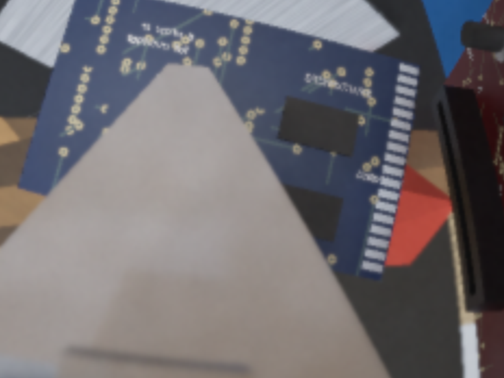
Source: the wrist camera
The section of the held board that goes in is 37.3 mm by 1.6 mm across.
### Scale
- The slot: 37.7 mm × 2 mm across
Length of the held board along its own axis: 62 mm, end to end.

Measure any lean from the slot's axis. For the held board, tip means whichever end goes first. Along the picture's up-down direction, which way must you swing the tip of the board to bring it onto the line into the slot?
Upward
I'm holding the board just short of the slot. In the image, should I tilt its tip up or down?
Up
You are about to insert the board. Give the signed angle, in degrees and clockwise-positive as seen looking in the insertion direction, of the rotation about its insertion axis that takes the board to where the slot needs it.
-24°
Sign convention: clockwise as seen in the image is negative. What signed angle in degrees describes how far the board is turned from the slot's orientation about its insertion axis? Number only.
-24
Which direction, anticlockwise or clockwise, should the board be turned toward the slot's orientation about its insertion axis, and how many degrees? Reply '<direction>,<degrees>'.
anticlockwise,24
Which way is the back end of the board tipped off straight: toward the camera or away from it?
The back end is tipped away from the camera.
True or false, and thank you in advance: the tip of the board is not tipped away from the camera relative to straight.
True
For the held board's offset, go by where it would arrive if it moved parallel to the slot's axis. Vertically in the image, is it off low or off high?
High
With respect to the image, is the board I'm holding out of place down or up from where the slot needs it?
up
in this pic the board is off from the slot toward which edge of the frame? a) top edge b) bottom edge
a
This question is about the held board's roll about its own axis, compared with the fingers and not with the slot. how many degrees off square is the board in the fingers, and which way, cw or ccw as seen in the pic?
24° cw
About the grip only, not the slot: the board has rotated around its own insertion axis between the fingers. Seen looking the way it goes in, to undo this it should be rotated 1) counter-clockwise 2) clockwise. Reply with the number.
1
